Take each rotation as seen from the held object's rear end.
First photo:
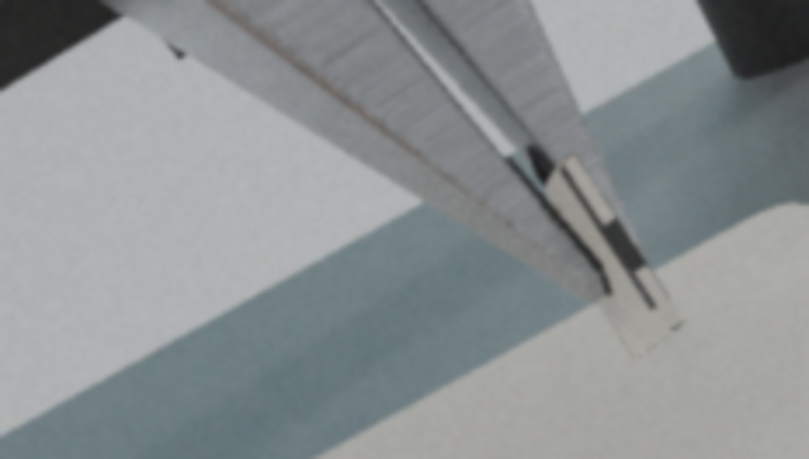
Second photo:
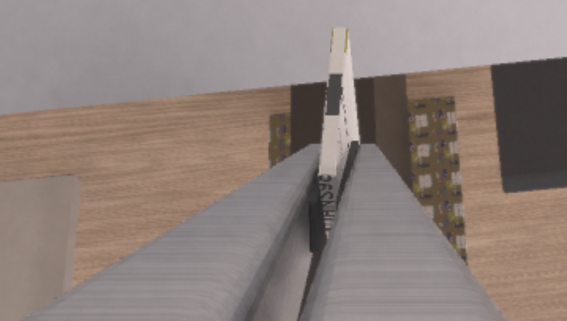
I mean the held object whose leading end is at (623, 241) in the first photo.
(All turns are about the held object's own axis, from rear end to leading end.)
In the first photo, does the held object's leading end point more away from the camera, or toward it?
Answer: toward
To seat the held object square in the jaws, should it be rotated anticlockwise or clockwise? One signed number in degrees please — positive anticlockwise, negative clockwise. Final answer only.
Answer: 0
